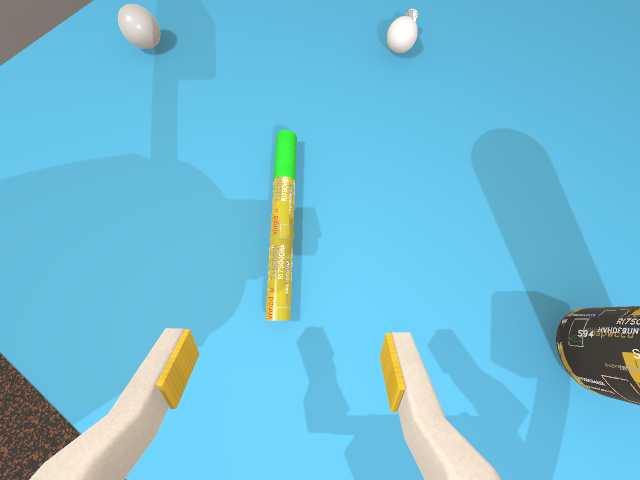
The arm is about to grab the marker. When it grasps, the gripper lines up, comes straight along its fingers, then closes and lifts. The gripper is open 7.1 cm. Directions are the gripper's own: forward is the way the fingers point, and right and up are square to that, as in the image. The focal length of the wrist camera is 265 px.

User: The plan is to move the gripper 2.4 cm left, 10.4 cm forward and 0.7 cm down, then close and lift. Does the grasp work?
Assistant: Yes.
